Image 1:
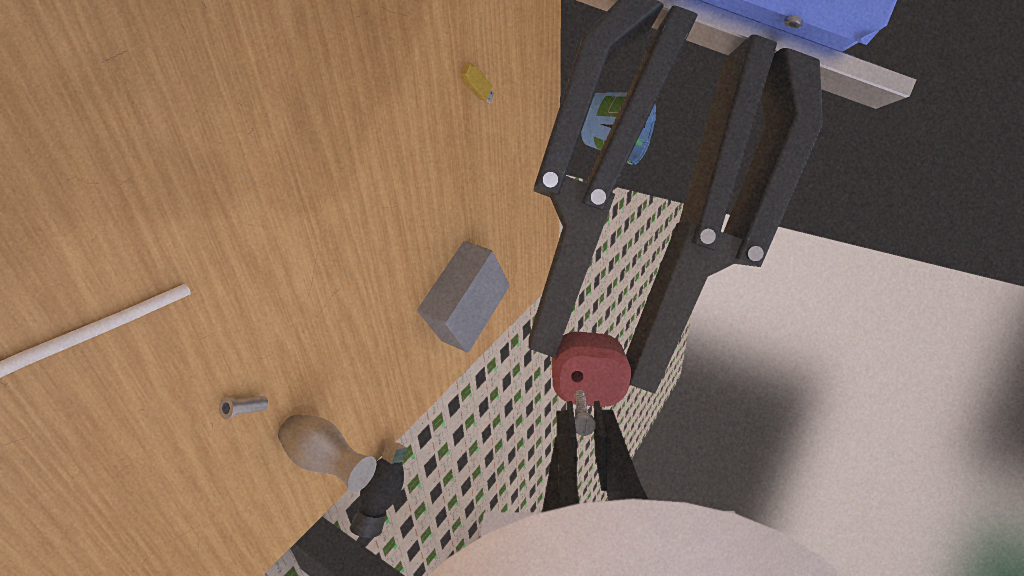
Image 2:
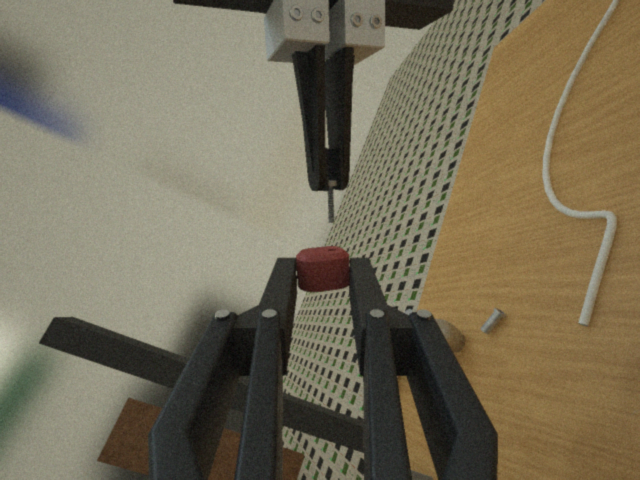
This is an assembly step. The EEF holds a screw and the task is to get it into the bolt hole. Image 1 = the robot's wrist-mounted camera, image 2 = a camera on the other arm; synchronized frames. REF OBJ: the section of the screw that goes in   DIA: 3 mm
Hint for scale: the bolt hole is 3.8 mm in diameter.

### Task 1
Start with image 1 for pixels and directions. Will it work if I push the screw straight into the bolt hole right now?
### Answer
Yes. It's lined up and straight, so slide it straight in.

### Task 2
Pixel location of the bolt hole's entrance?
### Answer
(577, 376)

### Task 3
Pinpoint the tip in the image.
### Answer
(579, 394)

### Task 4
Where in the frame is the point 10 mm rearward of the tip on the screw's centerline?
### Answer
(582, 410)

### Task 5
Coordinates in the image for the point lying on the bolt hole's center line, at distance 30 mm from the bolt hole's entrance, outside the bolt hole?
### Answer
(585, 424)

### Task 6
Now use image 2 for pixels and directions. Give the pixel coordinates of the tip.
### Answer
(331, 222)

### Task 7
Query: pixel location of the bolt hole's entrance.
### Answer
(332, 249)

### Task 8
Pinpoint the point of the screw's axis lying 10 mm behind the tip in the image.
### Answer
(330, 200)

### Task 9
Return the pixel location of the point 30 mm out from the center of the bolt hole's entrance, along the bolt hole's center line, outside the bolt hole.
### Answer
(329, 183)

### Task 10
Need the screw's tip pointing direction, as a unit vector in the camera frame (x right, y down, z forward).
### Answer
[0.04, 0.97, 0.24]

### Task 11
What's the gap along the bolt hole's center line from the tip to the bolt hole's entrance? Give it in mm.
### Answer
12.5 mm

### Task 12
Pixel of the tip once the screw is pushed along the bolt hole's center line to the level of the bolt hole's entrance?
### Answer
(332, 249)

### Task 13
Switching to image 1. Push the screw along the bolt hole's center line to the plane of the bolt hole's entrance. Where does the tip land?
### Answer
(576, 376)

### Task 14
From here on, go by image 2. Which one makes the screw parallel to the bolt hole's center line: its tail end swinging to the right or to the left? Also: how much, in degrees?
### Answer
0 degrees
